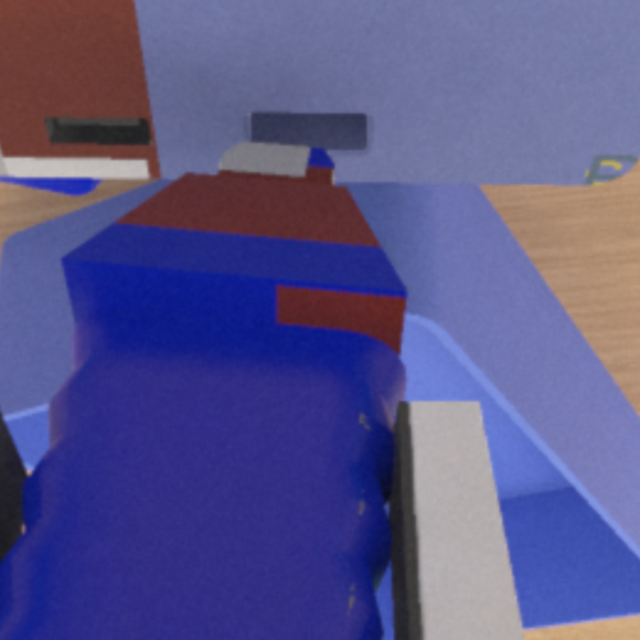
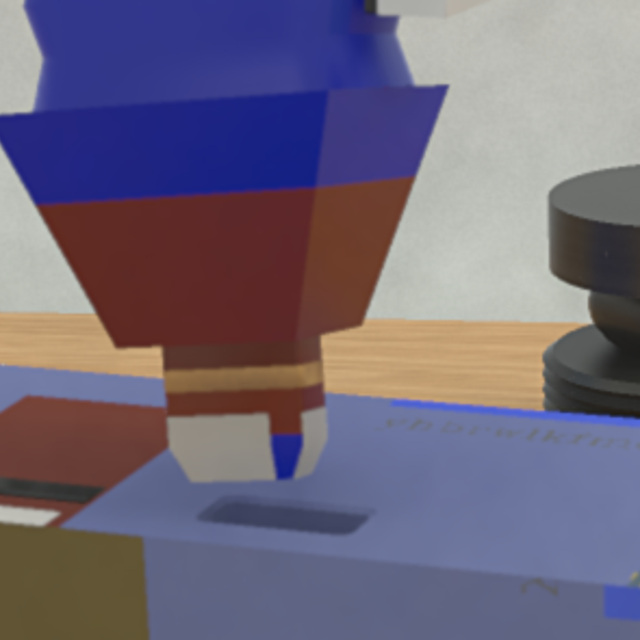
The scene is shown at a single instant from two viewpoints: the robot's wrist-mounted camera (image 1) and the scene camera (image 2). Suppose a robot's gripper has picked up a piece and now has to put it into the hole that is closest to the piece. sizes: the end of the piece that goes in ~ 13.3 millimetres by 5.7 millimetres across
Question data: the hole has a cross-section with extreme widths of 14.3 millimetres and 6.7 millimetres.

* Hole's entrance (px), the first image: (308, 134)
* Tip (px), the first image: (282, 159)
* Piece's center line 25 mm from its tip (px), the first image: (250, 315)
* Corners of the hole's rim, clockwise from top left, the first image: (247, 114), (370, 116), (366, 153), (249, 151)
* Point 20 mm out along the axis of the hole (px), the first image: (307, 276)
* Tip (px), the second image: (251, 477)
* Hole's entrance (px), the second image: (286, 514)
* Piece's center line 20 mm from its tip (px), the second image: (234, 253)
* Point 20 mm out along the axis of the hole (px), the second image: (276, 298)
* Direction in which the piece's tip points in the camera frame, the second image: [0.07, 0.98, 0.18]
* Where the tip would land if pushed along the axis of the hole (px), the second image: (253, 513)
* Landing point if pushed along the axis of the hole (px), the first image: (283, 136)

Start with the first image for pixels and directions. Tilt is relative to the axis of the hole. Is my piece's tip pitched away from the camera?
Yes.

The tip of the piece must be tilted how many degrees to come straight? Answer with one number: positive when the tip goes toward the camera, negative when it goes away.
+11.1°

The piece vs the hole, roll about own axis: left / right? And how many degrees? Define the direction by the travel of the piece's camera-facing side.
1.2° left

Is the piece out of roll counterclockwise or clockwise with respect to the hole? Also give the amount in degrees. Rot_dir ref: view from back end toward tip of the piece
1.2° counterclockwise

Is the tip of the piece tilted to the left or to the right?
The tip is tilted to the right.

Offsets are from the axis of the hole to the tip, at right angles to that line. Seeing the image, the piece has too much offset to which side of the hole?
The left

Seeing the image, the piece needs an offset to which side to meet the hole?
The right

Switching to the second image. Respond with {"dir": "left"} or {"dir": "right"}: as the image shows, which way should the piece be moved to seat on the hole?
{"dir": "right"}
